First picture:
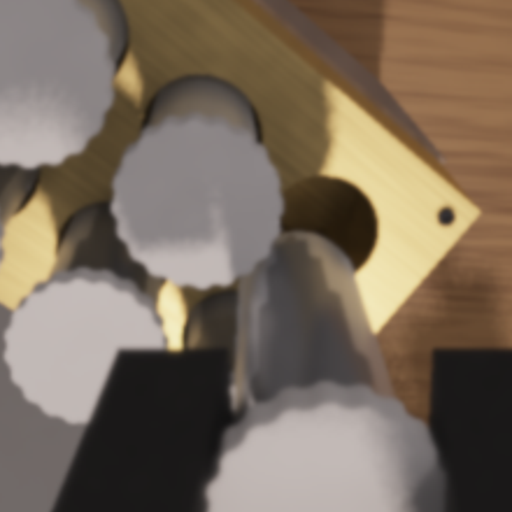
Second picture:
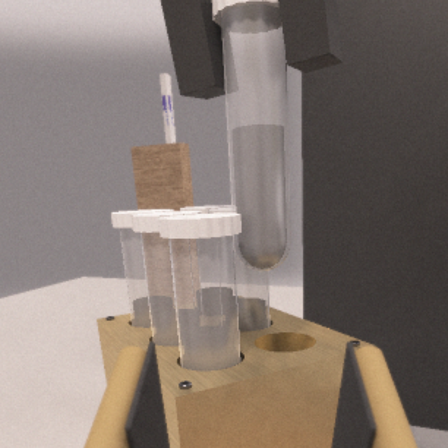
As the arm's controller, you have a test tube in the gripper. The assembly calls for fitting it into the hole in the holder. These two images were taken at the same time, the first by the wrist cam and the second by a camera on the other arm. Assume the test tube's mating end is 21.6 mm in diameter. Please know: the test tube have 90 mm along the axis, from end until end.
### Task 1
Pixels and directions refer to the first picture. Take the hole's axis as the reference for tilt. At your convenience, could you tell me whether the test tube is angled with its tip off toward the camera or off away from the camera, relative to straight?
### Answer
Away
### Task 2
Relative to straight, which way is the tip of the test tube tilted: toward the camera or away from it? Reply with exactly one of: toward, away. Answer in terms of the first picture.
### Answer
away
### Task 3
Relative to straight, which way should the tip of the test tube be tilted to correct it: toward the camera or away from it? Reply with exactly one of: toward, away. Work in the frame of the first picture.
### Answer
toward
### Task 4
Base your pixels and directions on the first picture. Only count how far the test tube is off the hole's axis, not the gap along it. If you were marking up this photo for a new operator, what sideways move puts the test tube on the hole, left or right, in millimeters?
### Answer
Right, 7.7 mm
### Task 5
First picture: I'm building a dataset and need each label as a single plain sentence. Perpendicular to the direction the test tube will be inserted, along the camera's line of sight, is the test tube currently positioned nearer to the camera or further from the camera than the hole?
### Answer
It is positioned nearer to the camera.
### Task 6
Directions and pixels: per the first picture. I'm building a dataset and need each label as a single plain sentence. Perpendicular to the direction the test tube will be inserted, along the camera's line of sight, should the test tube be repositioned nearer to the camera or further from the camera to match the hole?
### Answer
It should be repositioned further from the camera.
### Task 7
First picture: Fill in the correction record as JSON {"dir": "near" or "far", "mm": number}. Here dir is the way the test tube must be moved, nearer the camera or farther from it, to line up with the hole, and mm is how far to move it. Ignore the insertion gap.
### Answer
{"dir": "far", "mm": 2.2}
